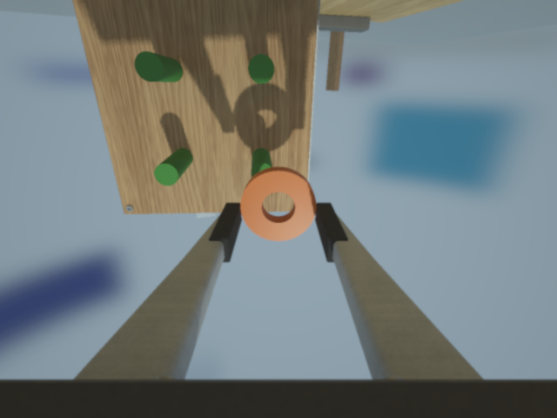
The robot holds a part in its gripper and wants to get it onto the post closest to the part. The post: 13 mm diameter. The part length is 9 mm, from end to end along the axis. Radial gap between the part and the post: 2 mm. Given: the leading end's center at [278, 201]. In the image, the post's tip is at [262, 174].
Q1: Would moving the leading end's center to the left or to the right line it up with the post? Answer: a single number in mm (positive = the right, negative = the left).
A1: -6.7
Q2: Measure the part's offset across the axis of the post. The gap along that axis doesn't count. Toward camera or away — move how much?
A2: 10.7 mm toward the camera.
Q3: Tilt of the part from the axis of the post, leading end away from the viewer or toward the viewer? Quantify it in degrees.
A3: away, 2°
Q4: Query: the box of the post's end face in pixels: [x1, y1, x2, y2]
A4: [251, 163, 273, 184]
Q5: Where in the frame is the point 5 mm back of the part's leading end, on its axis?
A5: [278, 205]
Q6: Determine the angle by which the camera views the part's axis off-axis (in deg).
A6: 21°
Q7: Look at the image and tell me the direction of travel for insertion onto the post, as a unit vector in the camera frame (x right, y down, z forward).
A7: [-0.07, -0.42, 0.91]
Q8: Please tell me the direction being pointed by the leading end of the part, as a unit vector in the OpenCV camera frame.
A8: [0.00, -0.39, 0.92]
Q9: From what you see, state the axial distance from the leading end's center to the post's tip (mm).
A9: 17.2 mm
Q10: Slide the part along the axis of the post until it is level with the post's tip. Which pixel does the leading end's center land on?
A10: [276, 190]
